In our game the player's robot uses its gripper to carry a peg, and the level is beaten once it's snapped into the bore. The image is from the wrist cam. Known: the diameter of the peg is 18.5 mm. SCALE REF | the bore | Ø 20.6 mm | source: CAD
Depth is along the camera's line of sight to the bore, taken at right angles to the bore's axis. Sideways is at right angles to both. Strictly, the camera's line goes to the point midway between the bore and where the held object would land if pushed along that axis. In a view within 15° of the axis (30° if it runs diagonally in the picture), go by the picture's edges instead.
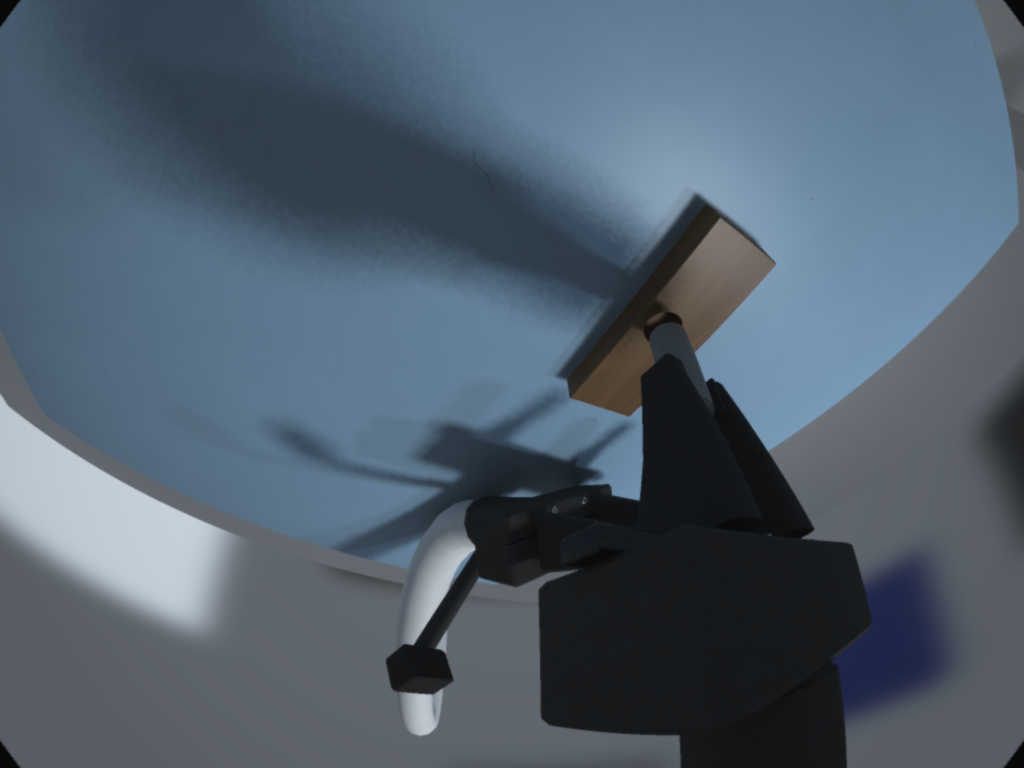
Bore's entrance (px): (663, 328)
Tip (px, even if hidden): (667, 337)
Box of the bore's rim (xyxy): [643, 312, 682, 344]
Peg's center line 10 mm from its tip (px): (672, 350)
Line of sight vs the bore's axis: 44.1°
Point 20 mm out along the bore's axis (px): (675, 356)
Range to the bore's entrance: 19.6 cm
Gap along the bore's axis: 10.3 mm
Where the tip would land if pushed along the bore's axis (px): (661, 323)
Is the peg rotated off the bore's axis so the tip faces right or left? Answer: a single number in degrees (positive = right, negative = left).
3.3
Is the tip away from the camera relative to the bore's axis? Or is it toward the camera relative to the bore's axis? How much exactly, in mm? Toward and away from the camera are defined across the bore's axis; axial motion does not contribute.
Toward, 3.8 mm
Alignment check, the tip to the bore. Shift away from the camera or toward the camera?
Away
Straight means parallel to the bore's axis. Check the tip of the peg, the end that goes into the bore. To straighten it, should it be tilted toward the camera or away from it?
Toward the camera
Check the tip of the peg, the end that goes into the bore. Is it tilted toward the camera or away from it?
Away from it
